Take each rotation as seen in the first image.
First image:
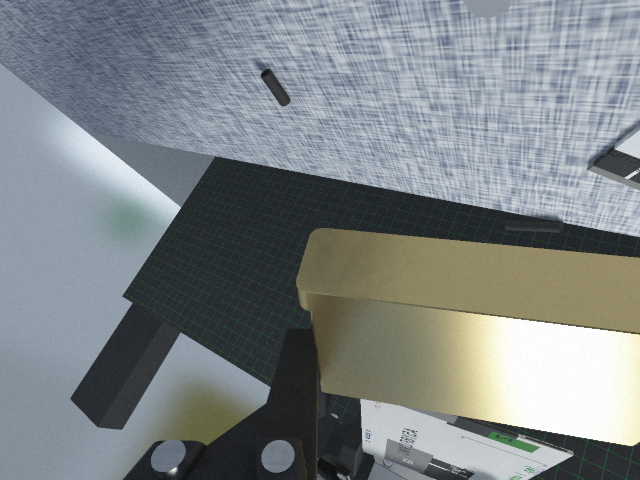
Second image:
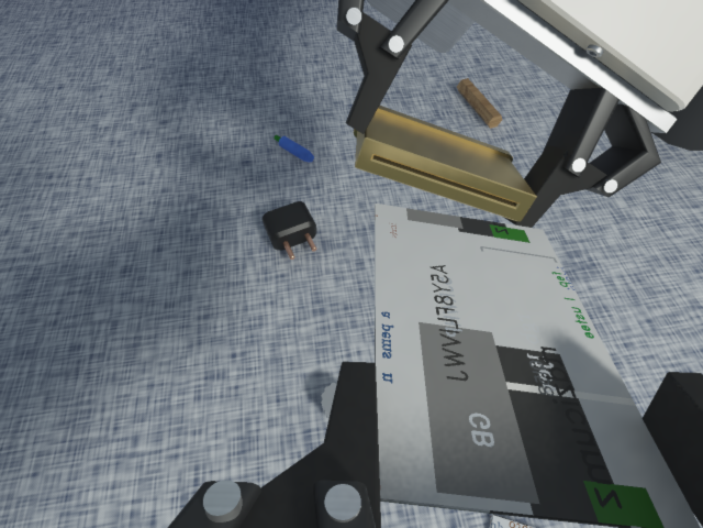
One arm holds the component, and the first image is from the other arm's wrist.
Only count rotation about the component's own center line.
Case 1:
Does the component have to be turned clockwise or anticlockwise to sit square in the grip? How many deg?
7.9 deg clockwise
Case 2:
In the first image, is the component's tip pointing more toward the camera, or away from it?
toward
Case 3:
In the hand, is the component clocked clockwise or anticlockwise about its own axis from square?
anticlockwise
